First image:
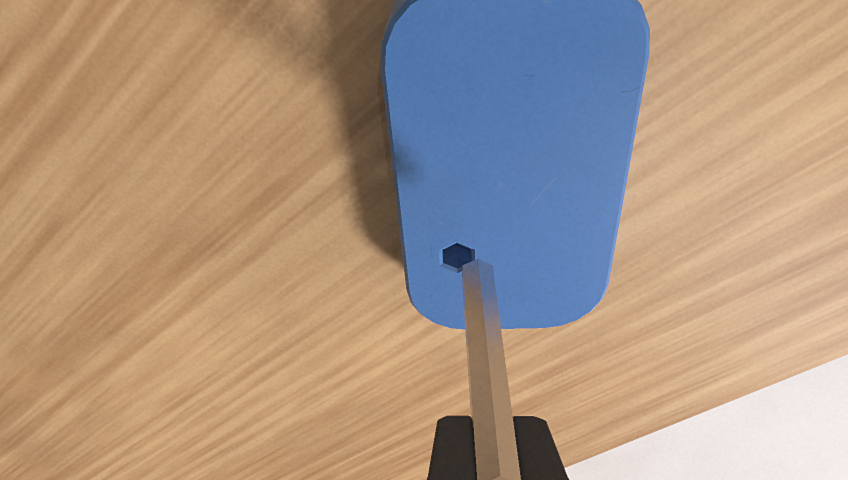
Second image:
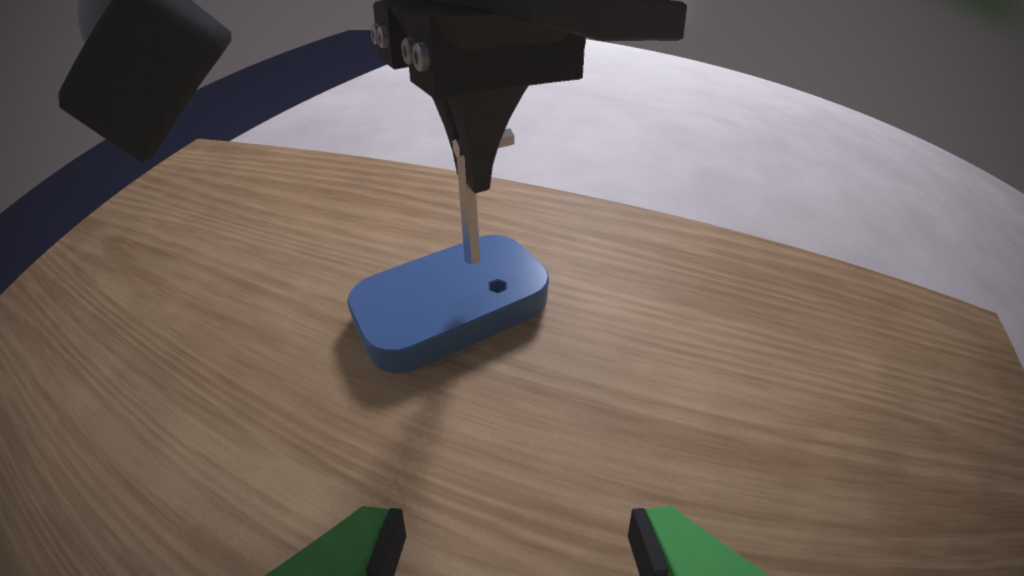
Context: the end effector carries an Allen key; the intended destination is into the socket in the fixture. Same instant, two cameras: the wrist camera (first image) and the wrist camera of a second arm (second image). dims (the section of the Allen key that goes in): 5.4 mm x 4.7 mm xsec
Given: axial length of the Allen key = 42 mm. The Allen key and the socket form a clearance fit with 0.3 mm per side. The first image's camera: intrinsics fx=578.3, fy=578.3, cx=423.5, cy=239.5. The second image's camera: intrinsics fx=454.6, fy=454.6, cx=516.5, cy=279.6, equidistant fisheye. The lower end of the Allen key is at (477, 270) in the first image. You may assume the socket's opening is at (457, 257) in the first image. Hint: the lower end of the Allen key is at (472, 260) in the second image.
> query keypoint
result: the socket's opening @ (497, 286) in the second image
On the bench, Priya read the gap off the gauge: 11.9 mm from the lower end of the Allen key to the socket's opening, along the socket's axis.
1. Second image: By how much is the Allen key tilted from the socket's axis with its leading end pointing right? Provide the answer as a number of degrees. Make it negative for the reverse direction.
+1
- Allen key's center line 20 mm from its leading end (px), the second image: (469, 206)
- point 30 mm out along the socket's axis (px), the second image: (497, 210)
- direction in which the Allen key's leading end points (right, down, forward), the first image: [0.01, -0.61, 0.79]
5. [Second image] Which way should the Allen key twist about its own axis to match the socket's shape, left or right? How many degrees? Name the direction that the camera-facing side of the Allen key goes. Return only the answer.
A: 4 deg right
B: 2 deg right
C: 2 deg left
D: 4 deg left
A
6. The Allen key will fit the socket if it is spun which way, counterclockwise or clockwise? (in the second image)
counterclockwise
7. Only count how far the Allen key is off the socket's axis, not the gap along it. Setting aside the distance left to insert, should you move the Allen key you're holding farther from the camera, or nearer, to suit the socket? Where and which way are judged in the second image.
Farther
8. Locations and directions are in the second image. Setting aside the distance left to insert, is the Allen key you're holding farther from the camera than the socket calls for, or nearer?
Nearer
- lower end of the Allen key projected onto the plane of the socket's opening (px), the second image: (474, 287)
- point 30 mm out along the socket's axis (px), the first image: (459, 393)
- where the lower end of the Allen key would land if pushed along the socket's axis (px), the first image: (474, 225)
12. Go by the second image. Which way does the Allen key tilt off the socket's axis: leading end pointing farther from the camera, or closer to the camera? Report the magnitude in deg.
1 deg closer
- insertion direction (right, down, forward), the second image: [-0.02, 0.75, 0.66]
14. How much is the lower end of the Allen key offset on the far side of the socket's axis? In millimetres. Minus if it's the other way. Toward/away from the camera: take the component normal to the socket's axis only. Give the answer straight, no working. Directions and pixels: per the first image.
-7.2
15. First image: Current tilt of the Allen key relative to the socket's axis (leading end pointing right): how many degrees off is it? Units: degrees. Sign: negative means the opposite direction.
-1
